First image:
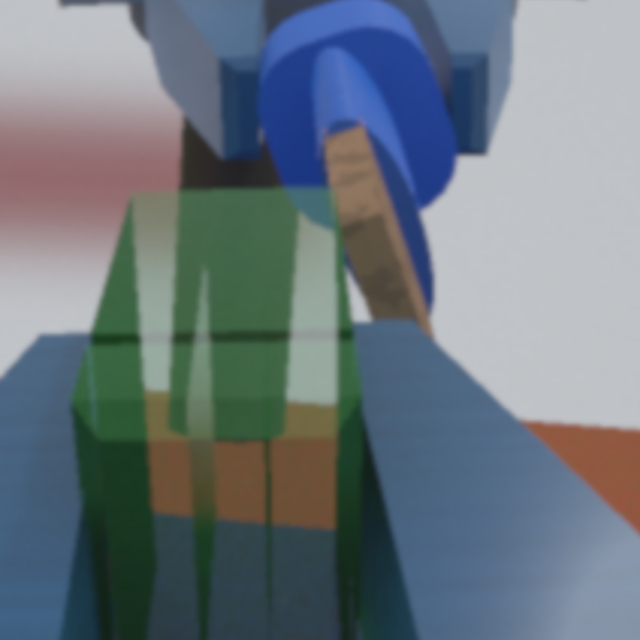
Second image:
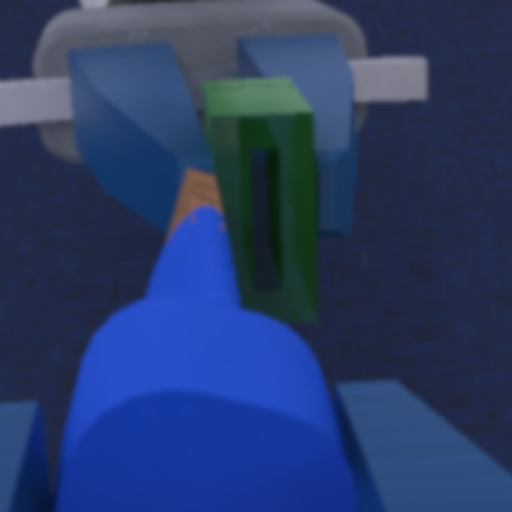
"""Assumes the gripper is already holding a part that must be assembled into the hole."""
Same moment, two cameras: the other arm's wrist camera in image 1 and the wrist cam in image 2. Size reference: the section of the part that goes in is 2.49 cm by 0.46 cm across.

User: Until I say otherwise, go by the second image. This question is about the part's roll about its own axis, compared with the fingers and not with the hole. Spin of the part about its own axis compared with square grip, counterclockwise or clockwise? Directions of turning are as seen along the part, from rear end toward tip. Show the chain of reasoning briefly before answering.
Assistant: Across its tip, its midline runs from (166, 239) to (192, 246)
Square in the fingers, that would run from (166, 243) to (193, 242)
So it's rolled about 19° clockwise
=> clockwise
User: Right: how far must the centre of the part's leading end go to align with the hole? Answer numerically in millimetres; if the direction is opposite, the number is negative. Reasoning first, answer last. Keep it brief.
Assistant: Tip at (179, 243), hole at (266, 221)
Gap along the axis ≈ 11.2 mm
Pushed straight in, it lands at (178, 223)
Its miss has a component of 86.8 px left
Scale that way ≈ 5.91 px/mm
Offset = 86.8 / 5.91 = 14.7 mm
=> 14.7
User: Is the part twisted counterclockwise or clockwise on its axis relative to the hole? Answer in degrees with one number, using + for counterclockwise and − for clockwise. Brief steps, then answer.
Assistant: Across its tip, its midline runs from (166, 239) to (192, 246)
Matched to the hole, that would run from (166, 243) to (193, 242)
So it's rolled about 19° clockwise
=> -19
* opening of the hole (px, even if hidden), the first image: (240, 389)
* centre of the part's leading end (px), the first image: (398, 329)
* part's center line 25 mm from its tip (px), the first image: (380, 237)
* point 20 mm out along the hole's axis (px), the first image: (244, 300)
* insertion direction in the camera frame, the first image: [-0.05, 0.45, -0.89]
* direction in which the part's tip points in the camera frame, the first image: [-0.05, 0.45, -0.89]
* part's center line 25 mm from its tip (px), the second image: (182, 294)
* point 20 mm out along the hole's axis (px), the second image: (278, 257)
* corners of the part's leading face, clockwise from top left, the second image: (186, 170), (213, 177), (173, 313), (147, 306)
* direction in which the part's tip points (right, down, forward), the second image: [-0.01, -0.45, 0.90]
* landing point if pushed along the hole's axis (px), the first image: (408, 381)
